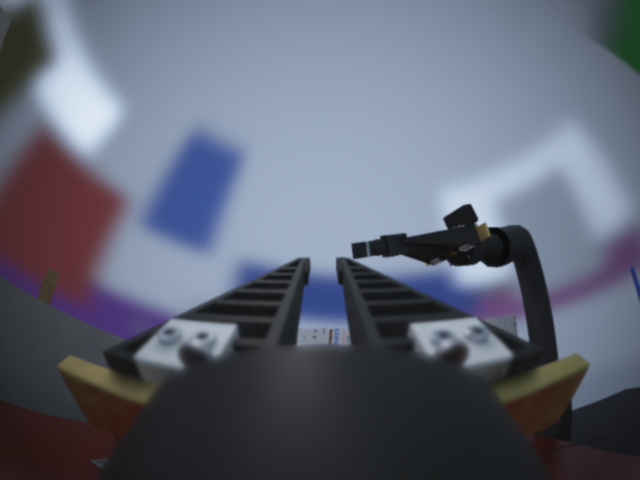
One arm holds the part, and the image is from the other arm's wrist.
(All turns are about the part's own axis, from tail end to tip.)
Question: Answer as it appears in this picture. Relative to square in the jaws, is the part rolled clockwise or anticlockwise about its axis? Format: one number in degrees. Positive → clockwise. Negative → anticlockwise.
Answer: 19
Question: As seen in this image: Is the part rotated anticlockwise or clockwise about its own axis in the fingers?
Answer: Clockwise
